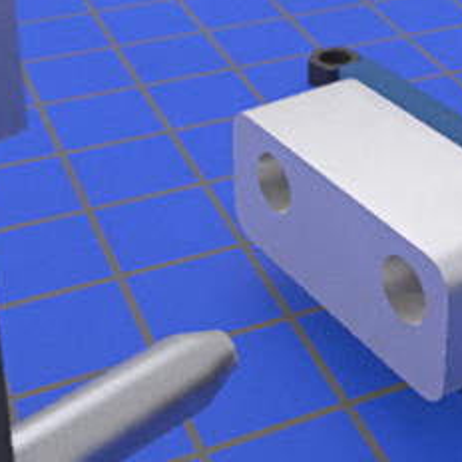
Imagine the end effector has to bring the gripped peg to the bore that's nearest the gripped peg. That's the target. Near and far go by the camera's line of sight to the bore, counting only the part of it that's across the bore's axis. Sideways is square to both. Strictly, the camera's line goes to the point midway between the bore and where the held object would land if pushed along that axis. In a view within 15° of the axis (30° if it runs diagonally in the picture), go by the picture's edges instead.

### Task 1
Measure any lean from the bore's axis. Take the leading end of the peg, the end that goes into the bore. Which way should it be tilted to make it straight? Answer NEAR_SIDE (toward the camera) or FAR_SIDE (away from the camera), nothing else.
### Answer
NEAR_SIDE

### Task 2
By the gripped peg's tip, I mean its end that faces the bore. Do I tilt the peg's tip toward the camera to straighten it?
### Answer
Yes.

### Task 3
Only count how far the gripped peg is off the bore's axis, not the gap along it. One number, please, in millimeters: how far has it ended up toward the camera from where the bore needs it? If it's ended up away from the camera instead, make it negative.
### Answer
+4.4 mm

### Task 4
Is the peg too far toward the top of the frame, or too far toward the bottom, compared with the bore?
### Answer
Too far toward the top

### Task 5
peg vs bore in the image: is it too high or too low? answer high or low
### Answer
high

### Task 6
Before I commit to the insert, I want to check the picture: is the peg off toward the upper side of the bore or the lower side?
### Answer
It's off toward the upper side in the picture.

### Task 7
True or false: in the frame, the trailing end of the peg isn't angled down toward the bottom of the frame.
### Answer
False

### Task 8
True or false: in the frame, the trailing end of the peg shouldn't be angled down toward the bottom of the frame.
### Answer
True

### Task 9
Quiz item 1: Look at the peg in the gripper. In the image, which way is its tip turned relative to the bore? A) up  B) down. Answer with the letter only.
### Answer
A
